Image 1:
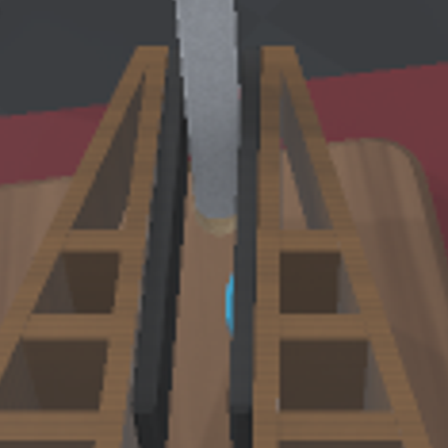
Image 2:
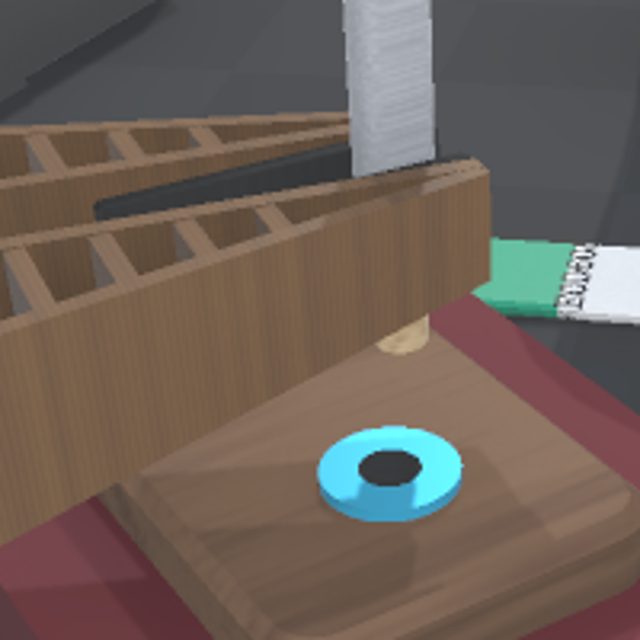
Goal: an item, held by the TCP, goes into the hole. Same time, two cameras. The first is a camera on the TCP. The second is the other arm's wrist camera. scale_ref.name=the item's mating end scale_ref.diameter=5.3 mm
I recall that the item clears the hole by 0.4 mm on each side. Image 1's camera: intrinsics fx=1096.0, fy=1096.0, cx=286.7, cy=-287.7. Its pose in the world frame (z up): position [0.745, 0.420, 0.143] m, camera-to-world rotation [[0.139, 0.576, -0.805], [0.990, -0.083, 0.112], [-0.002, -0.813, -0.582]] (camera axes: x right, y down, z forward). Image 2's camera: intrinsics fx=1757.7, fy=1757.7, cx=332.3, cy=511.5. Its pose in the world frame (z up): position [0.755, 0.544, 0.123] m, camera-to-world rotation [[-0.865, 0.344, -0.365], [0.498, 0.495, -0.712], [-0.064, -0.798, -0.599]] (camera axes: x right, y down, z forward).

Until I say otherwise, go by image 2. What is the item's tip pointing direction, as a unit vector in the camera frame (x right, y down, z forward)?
[0.06, 0.80, 0.59]

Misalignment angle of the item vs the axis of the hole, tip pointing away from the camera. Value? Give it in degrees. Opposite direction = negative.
-0.4

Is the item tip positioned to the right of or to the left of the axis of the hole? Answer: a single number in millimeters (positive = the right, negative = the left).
1.6

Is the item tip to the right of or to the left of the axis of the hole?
Right

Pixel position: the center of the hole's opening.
(389, 467)

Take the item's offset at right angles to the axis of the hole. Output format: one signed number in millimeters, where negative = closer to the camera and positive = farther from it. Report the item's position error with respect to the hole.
8.4

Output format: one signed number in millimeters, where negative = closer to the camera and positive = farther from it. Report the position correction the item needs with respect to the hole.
-8.4

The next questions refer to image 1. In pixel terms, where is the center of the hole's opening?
(289, 300)

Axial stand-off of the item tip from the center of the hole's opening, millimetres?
8.8 mm

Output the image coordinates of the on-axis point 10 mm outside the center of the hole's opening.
(289, 249)

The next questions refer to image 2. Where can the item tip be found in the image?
(400, 339)

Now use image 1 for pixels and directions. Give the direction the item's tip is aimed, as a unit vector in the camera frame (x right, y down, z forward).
[0.01, 0.82, 0.58]

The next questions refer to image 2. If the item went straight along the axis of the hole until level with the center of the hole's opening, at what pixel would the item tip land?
(404, 417)

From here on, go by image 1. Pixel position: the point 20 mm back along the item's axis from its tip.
(211, 90)

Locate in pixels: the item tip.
(220, 211)

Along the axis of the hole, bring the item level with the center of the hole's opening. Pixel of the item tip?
(223, 256)

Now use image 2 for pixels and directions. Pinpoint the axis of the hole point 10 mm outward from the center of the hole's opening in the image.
(384, 377)
